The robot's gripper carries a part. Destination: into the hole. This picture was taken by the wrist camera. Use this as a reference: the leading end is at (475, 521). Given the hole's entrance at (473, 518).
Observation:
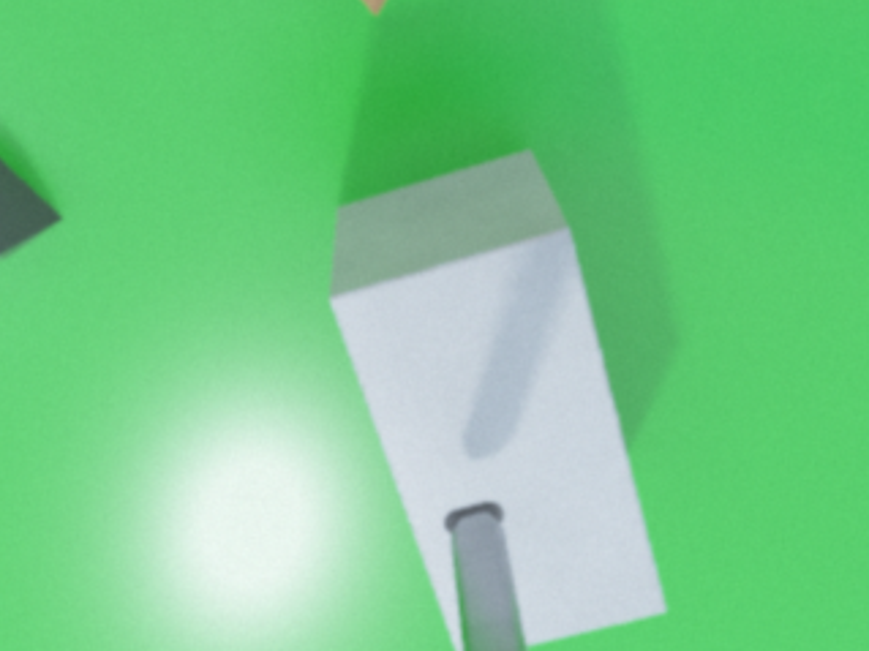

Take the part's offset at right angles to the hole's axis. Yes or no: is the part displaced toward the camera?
Yes
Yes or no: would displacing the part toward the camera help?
No
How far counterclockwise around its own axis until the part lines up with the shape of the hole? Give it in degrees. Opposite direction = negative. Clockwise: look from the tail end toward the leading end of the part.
0
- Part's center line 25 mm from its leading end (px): (491, 630)
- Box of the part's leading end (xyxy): [459, 512, 491, 529]
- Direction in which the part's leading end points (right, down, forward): [0.00, -0.41, 0.91]
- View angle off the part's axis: 35°
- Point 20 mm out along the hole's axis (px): (485, 598)
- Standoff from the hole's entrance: 8.7 mm
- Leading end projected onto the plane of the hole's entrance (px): (470, 489)
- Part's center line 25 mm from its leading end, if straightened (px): (491, 630)
